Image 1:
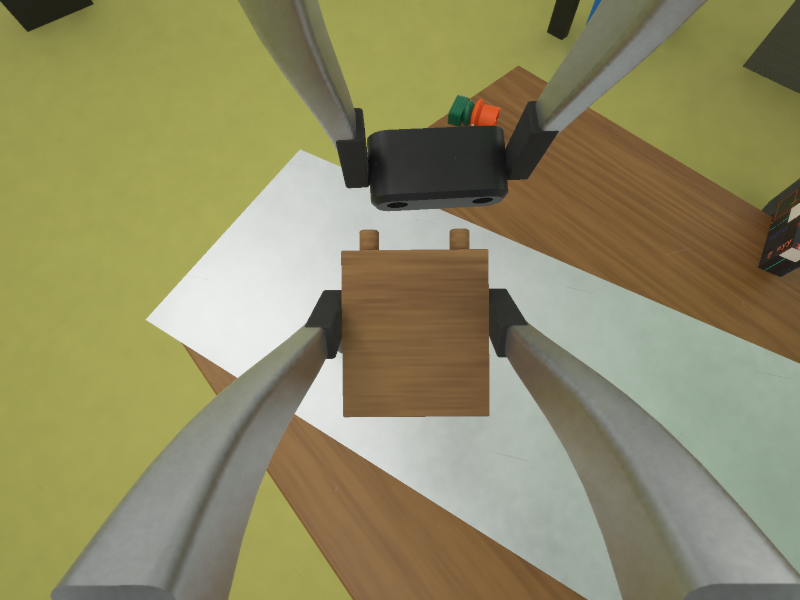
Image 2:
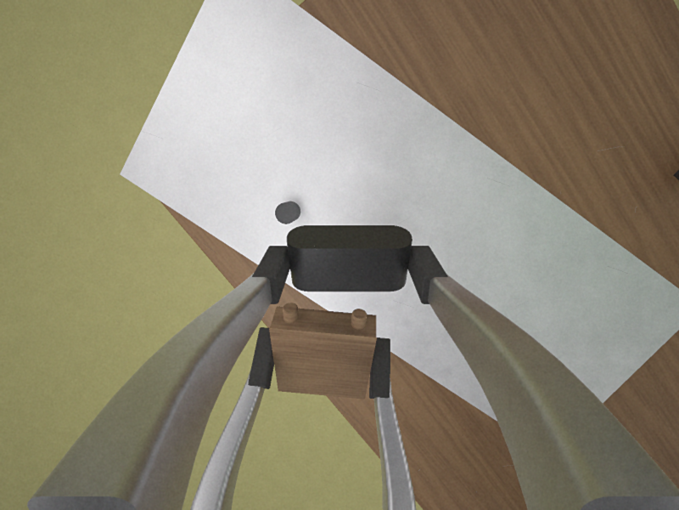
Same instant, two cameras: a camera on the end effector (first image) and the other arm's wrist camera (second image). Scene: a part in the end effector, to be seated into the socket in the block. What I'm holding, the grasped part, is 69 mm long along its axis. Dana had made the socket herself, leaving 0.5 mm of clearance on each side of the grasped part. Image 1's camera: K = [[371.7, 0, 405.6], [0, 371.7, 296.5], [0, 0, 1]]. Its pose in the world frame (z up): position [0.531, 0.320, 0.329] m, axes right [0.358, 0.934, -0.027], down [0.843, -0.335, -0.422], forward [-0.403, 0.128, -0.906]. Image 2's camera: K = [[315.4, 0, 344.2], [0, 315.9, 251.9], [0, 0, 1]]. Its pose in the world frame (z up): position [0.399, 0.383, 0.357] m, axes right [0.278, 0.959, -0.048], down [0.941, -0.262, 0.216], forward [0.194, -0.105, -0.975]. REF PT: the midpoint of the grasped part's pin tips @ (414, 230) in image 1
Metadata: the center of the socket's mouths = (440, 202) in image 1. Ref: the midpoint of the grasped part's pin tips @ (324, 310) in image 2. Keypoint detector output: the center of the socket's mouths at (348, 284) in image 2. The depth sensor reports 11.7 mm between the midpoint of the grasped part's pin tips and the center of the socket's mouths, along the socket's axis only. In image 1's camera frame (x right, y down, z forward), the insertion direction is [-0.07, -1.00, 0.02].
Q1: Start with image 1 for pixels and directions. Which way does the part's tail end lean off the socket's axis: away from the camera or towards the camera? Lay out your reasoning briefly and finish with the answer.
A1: If it were straight, the part would be seen about 79° from end-on
It's seen about 80° from end-on
Its tail end leans 80 - 79 = 1° away from the camera, so its tip points towards the camera
So: away
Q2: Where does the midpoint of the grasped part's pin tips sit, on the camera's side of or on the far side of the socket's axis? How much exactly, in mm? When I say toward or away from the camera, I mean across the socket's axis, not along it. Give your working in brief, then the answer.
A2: Image 1: tip at (414, 230), socket at (440, 202)
Image 2: tip at (324, 310), socket at (348, 284)
Let g be the gap along the axis, d the offset away from image 1's camera, and s the offset to the right in image 1
s ≈ -10.9 mm
In image 1 it looks 9.1 mm out along the axis: 0.97 g + 0.26 d + 0.01 s = 9.1
In image 2 it looks 13.1 mm out along the axis: 0.74 g - 0.67 d + 0.07 s = 13.1
Solving: g = 11.6 mm, d = -7.9 mm
So: 7.9 mm to the camera's side
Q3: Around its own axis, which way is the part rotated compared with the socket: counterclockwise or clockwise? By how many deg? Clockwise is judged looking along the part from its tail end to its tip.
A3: 4° counterclockwise
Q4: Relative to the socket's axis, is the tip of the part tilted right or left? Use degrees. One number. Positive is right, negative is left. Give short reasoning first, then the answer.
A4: Tip at (414, 230)
50 mm back along its center line: (415, 360)
If it were straight, that would be at (423, 361)
The difference has a component of 7.9 px left
At about 2.62 px/mm, that's 7.9 / 2.62 = 3.0 mm
Its tail end leans asin(3.0 / 50) = 3° that way, so its tip points right
So: 3
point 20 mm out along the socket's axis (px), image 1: (443, 252)
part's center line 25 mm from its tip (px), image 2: (324, 341)
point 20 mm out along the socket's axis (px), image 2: (348, 312)
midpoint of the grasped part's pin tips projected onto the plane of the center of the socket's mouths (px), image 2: (323, 293)
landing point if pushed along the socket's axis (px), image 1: (412, 199)
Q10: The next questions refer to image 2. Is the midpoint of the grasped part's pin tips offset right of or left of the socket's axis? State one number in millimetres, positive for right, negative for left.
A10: -12.1
